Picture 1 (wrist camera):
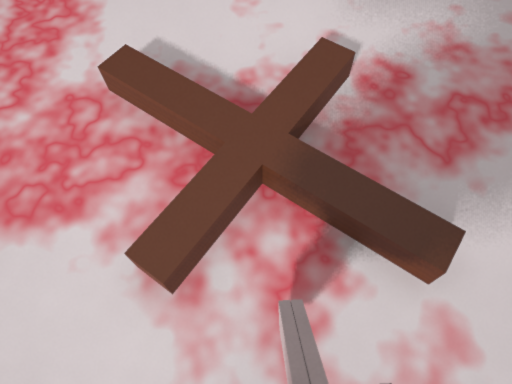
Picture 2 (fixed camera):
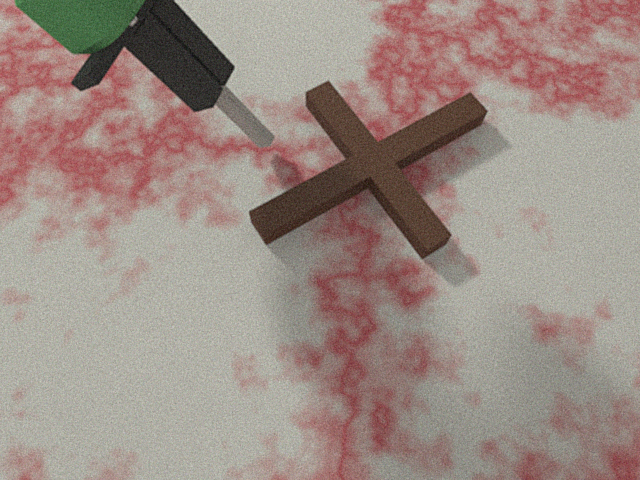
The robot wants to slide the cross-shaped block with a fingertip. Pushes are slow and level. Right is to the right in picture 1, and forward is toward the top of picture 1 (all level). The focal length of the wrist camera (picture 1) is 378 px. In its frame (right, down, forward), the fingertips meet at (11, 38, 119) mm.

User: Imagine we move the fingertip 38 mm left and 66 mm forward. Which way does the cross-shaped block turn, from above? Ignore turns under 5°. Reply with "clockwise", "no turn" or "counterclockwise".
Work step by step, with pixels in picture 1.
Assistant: The push goes from (290, 312) to (189, 143).
In picture 1, it goes mostly up.
The center of mass is at (257, 148).
The push's line passes left of the center of mass.
Pushing up, left of the center of mass, turns it clockwise.
Answer: clockwise

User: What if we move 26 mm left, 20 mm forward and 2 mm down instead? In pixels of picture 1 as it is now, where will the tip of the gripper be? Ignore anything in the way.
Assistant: (213, 253)
